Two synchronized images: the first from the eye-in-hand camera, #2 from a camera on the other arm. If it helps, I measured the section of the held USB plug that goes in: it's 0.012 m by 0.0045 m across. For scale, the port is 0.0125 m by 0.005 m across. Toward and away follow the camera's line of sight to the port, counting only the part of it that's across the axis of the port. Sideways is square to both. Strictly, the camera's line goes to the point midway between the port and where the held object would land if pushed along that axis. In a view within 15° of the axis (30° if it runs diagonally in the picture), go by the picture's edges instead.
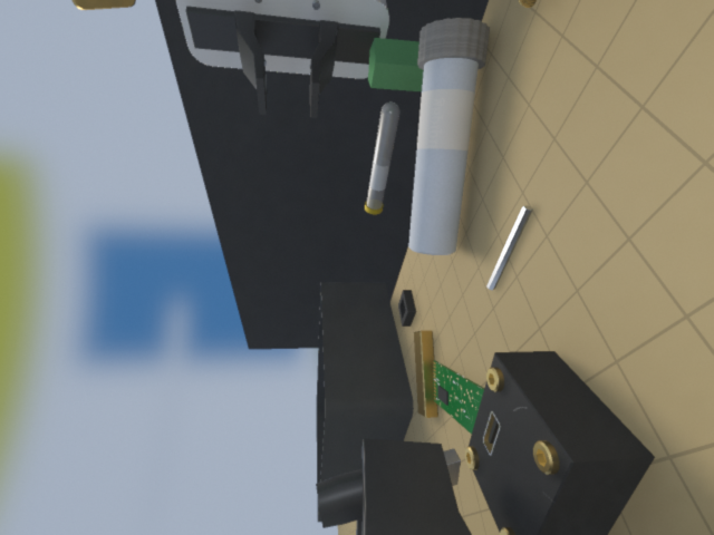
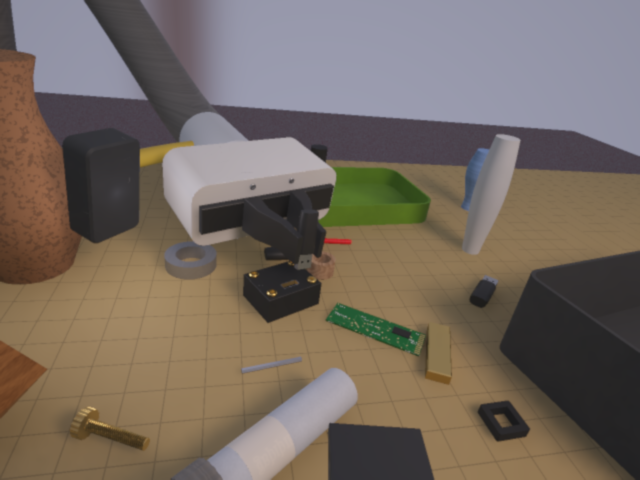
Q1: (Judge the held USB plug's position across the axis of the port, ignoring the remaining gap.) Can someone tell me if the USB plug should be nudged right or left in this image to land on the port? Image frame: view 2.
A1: It should be nudged left.
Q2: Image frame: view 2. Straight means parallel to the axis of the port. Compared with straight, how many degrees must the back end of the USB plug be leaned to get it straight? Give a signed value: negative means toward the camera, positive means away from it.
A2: -10°
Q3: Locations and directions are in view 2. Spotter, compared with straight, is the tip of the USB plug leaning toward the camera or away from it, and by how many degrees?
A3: Toward the camera, 10°
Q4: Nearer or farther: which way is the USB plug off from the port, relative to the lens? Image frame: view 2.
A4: Farther
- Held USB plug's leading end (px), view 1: [456, 466]
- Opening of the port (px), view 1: [491, 433]
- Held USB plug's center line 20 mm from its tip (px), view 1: [395, 484]
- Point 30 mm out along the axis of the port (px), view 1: [395, 438]
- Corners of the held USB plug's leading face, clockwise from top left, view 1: [454, 447], [461, 460], [458, 484], [451, 471]
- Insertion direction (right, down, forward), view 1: [0.99, 0.01, 0.13]
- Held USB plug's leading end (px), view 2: [302, 267]
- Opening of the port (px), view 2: [289, 284]
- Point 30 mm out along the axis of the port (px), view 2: [293, 248]
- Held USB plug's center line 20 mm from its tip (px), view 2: [305, 242]
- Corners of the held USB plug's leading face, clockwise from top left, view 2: [294, 267], [307, 265], [310, 267], [297, 269]
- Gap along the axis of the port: 9.7 mm
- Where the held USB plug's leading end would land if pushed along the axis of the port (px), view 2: [301, 278]
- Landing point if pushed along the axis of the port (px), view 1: [485, 464]
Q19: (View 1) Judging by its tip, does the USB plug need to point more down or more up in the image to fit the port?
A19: down
